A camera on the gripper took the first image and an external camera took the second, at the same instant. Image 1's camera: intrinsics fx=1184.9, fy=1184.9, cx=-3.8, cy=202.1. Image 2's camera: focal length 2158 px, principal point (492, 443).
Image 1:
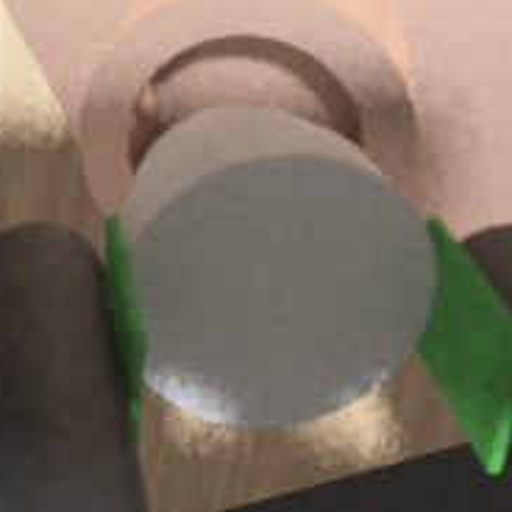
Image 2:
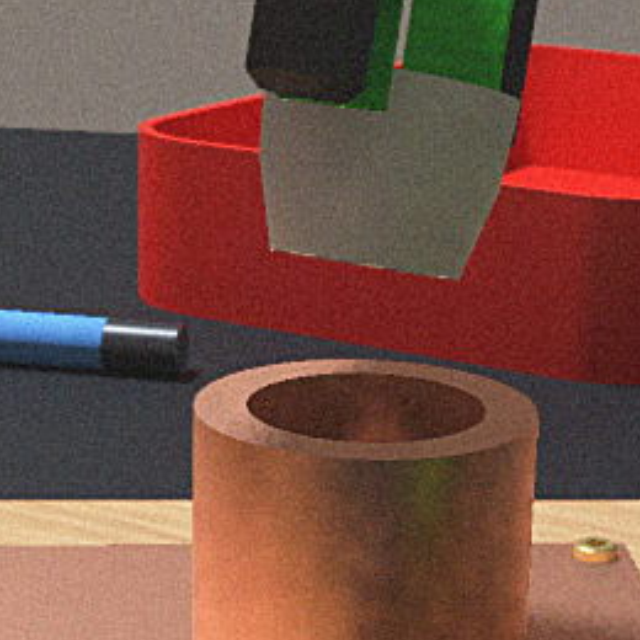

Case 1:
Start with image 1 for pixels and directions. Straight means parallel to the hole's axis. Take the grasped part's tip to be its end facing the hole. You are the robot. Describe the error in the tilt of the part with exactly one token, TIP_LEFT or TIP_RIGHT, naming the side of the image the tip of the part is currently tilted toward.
TIP_LEFT

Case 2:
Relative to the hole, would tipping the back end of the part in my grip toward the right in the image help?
No

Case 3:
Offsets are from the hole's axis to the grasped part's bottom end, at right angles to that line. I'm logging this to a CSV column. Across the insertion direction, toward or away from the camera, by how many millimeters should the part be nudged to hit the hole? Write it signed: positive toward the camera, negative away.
-1.0

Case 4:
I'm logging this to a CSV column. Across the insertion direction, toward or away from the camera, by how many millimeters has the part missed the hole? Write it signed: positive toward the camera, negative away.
1.0
